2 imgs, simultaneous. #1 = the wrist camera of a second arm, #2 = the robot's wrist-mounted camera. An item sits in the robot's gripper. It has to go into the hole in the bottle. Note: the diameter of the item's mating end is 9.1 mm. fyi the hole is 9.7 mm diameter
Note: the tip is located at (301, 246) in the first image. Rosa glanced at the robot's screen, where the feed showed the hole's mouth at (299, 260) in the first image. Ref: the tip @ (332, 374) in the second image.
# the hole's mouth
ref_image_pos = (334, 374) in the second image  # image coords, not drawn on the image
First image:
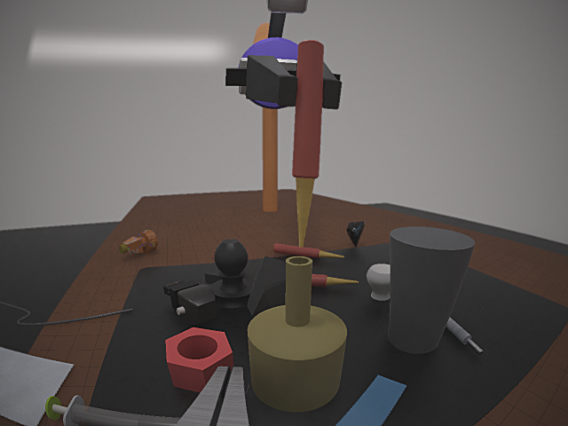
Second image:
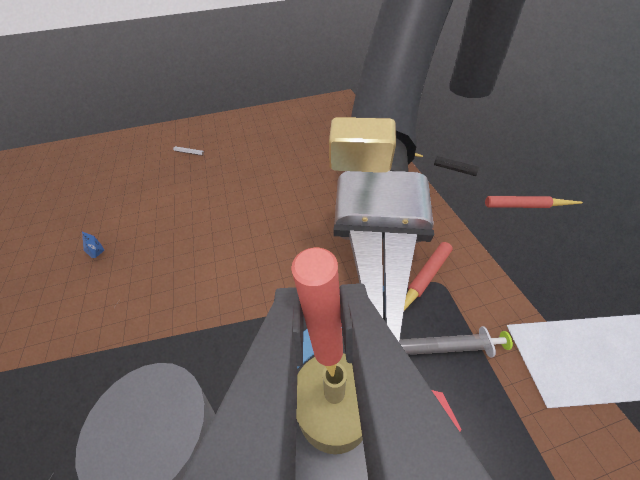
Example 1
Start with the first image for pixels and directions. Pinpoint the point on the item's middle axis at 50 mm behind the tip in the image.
(307, 141)

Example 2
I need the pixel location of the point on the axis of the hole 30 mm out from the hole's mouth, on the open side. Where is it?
(300, 198)

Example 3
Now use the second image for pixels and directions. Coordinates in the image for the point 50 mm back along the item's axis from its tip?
(326, 336)

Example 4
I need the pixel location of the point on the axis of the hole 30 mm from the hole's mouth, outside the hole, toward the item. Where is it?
(334, 353)

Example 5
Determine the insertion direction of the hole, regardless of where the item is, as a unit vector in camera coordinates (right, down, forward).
[0.04, 0.66, 0.75]

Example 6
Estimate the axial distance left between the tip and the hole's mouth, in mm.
6.5 mm

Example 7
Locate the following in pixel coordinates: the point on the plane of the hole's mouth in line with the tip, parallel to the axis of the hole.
(332, 378)

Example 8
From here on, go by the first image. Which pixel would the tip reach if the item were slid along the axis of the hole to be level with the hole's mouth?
(300, 259)

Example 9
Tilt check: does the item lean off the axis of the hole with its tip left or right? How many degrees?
Left, 3 degrees

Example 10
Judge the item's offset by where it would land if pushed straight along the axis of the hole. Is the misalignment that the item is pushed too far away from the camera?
Yes

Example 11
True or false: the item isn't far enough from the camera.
False

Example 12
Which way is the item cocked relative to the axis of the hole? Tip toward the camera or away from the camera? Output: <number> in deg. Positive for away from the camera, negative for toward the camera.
-1

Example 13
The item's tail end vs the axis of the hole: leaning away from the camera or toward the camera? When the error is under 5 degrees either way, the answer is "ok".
ok

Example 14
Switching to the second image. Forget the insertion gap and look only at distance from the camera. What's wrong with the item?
Too close to the camera.

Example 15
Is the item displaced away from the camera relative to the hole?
No

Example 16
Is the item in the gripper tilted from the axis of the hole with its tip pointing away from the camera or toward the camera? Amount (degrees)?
Away, 1 degree

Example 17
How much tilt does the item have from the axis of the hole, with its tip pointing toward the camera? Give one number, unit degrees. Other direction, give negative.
-1
